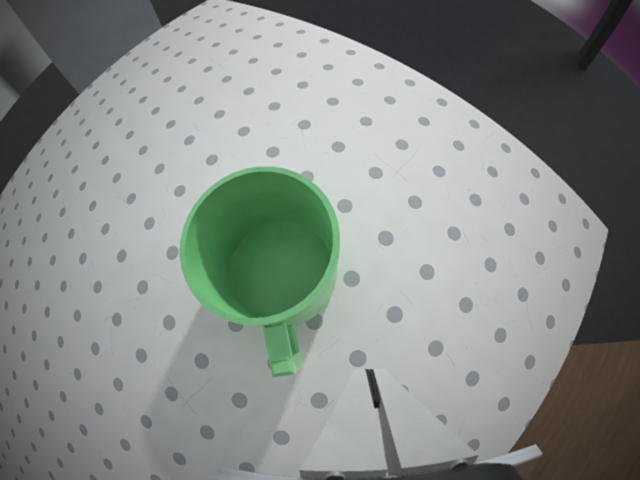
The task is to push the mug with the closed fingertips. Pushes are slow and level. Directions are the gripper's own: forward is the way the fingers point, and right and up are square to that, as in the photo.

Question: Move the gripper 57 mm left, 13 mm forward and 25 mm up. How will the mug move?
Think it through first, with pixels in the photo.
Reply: The push goes from (368, 372) to (256, 313).
In the photo, it goes mostly left.
The center of mass is at (273, 269). Projected to the push's height, it's at (259, 252).
The push's line passes below the center of mass.
Pushing left, below the center of mass, turns it clockwise.
Answer: It slides, and turns clockwise by about 15° (seen from above).

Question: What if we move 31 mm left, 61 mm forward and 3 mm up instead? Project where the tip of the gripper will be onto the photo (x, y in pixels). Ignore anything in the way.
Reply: (313, 317)

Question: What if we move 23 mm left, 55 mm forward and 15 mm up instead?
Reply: (325, 304)

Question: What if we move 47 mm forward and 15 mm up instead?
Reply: (361, 308)
